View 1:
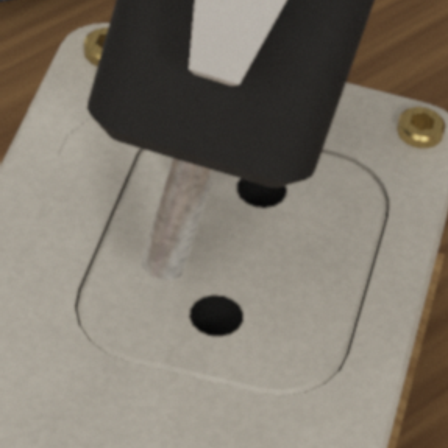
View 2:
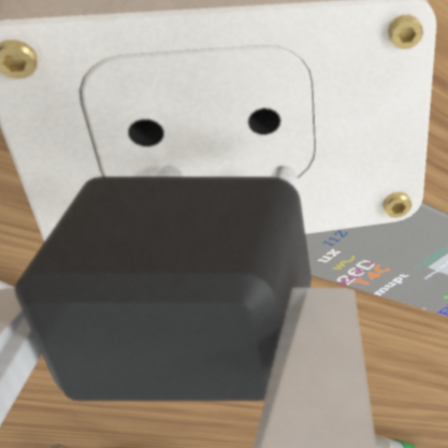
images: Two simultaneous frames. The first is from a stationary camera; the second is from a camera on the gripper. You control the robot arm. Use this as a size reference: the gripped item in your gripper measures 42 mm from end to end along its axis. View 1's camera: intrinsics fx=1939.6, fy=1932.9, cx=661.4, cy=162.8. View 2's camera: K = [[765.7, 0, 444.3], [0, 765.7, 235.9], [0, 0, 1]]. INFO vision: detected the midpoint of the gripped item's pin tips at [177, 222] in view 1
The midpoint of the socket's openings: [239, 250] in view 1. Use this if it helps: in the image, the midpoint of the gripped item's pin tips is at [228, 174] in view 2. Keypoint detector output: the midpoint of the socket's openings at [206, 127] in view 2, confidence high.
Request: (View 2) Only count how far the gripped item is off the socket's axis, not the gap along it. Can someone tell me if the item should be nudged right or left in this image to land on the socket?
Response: It should be nudged left.

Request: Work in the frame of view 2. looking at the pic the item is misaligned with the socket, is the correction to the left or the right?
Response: to the left

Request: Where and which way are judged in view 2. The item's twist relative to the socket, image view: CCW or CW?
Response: CCW

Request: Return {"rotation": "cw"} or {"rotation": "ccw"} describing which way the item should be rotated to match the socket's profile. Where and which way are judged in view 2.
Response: {"rotation": "cw"}

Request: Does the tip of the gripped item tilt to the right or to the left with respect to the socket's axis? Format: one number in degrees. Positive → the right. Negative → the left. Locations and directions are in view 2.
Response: +16.8

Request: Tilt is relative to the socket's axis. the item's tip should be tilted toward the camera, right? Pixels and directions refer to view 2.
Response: yes

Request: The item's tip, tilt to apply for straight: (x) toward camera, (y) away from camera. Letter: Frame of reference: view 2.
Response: x

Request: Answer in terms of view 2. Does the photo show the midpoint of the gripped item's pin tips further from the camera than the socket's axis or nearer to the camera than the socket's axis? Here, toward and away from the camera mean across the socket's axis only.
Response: Further
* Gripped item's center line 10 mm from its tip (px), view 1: [201, 144]
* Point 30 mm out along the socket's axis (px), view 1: [268, 54]
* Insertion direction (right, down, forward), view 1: [-0.25, 0.68, 0.70]
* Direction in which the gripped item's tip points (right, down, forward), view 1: [-0.36, 0.82, 0.45]
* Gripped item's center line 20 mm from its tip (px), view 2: [197, 247]
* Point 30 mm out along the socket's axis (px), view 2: [220, 250]
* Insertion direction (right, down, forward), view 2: [-0.28, -0.67, 0.69]
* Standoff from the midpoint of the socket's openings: 4.9 mm
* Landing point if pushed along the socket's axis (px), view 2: [225, 157]
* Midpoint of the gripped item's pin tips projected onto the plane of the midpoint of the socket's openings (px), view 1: [173, 251]

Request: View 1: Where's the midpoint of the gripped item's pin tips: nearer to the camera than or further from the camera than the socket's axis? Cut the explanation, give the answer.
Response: Nearer

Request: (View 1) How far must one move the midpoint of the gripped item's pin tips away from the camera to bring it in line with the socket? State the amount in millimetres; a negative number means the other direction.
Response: +1.2
